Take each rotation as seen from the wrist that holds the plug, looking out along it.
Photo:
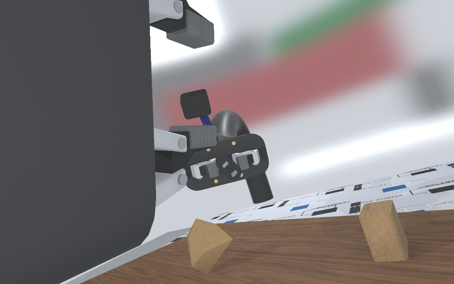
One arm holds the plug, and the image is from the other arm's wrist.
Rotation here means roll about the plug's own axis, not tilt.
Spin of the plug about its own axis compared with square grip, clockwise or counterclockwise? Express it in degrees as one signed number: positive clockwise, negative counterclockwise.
32
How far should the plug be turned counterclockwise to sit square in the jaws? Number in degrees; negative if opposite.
32
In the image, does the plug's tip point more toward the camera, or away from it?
toward
